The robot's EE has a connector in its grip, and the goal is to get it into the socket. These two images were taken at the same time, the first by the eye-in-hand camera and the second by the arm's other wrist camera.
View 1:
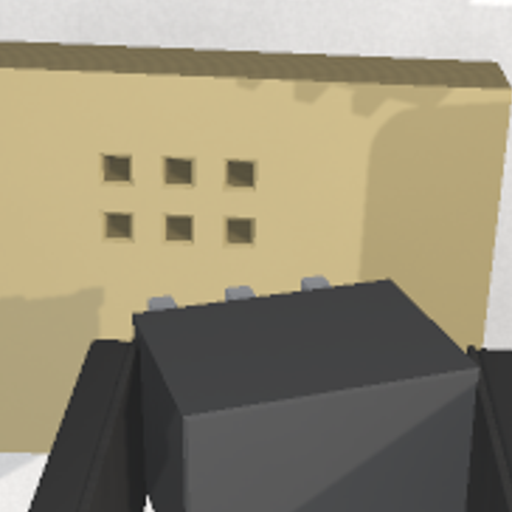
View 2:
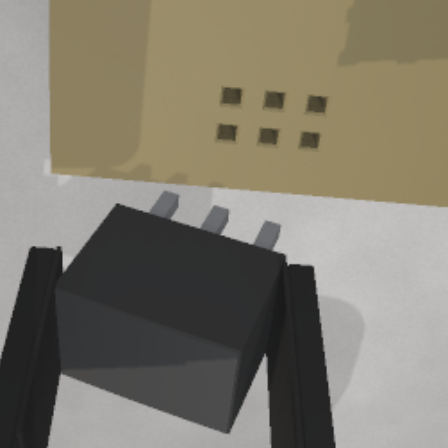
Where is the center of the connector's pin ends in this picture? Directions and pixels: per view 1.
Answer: (237, 332)

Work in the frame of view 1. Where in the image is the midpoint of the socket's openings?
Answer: (178, 201)

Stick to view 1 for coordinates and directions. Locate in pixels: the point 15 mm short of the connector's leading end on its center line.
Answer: (283, 404)

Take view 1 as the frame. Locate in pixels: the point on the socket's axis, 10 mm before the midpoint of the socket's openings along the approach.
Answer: (168, 231)

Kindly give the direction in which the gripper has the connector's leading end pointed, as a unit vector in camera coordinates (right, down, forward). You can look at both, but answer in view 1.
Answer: [-0.33, -0.37, 0.87]

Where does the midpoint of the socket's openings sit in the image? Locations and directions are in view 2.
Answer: (272, 119)

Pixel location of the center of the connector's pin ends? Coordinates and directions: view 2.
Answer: (218, 233)

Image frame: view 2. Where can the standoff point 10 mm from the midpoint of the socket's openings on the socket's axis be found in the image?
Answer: (275, 149)

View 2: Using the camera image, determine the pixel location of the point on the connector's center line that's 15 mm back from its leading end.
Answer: (181, 298)

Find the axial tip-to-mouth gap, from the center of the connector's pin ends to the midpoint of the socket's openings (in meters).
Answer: 0.0348

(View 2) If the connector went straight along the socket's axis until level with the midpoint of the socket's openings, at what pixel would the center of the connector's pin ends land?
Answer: (219, 114)

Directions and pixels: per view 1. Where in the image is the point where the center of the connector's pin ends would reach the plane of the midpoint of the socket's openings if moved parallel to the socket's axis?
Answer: (254, 205)

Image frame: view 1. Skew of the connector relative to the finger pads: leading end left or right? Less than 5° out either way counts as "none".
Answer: left

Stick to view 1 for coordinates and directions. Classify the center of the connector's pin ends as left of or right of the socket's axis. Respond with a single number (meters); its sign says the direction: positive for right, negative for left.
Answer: 0.0098

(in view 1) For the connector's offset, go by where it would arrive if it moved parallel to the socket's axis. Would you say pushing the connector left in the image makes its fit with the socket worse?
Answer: No

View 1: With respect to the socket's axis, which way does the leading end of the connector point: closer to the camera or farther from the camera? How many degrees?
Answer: 6° farther

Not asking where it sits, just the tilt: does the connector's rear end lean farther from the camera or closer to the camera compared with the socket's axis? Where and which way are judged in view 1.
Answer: closer

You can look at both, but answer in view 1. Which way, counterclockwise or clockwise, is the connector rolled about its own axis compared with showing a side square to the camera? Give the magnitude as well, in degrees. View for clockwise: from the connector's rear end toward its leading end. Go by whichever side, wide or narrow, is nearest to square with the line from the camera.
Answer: 29° clockwise
